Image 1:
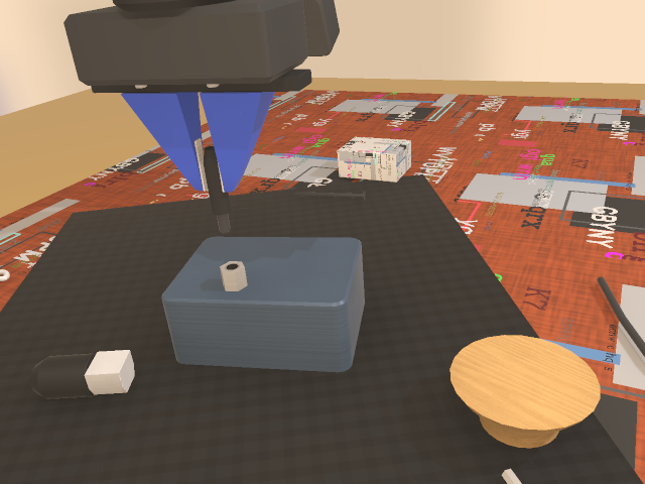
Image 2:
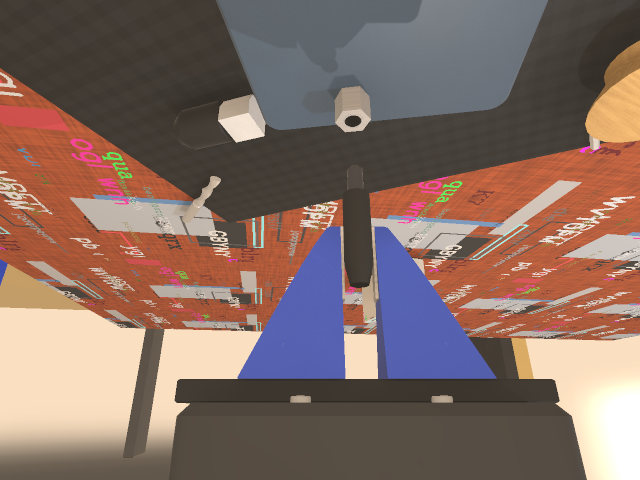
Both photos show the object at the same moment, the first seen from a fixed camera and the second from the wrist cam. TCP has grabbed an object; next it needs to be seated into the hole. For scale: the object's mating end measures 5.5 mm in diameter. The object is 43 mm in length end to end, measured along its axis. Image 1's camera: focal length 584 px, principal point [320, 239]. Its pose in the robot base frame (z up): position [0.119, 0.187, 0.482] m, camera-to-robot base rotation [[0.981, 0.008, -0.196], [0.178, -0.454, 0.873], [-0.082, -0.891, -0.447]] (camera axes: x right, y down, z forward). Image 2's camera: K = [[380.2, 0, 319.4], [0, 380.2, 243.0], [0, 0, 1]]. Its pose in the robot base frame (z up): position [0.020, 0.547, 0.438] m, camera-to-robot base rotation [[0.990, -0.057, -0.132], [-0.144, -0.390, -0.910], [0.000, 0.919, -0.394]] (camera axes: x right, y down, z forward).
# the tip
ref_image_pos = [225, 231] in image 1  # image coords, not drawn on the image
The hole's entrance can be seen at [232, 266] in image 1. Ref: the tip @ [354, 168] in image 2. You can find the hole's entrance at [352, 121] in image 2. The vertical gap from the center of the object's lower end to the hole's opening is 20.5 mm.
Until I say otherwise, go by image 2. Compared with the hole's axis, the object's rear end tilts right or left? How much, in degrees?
0 degrees

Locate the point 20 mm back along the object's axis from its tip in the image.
[356, 218]

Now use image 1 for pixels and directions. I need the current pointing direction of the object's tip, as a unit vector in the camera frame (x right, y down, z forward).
[0.08, 0.89, 0.45]

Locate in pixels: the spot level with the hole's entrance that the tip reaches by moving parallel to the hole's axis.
[231, 267]

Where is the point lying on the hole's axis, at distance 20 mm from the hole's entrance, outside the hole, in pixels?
[226, 231]

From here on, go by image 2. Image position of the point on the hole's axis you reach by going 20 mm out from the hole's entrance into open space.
[354, 166]

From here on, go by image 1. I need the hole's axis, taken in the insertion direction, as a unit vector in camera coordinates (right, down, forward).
[0.08, 0.89, 0.45]

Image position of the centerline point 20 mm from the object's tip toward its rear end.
[218, 194]

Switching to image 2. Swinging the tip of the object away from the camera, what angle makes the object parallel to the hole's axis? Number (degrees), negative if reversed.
0

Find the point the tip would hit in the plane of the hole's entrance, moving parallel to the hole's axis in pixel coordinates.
[352, 122]
